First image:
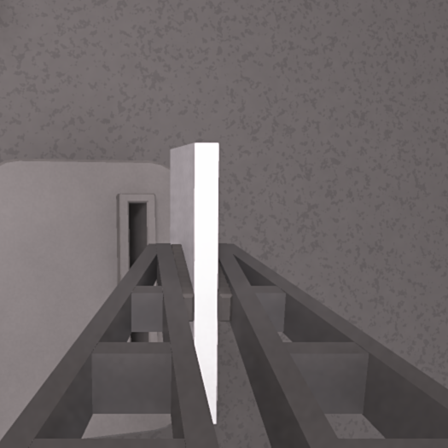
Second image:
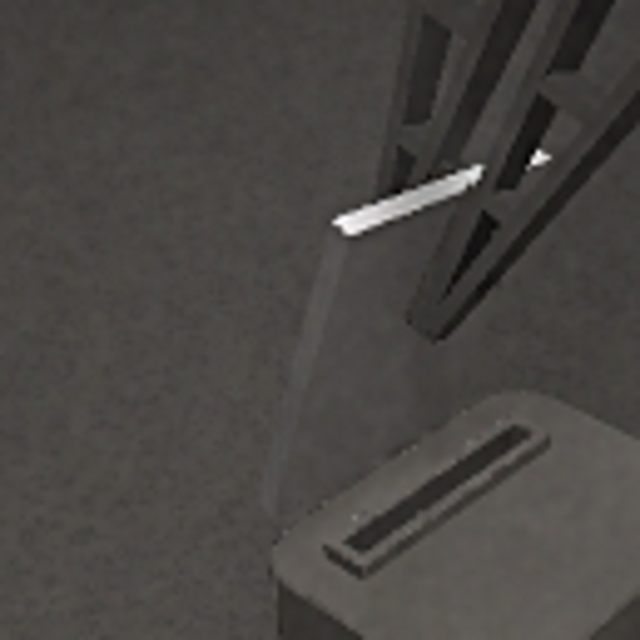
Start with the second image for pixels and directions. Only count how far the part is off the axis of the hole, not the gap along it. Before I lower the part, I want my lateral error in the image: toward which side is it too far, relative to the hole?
The left.

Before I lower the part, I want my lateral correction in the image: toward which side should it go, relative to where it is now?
The right.

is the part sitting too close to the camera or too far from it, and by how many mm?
too close to the camera, 5.1 mm

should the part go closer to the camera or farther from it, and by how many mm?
farther from the camera, 5.1 mm

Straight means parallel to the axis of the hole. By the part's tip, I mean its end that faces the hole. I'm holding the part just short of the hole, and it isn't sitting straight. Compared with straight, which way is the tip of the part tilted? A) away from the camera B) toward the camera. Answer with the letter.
A

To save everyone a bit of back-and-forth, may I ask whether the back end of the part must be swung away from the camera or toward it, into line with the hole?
Away

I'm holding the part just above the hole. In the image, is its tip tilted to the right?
No
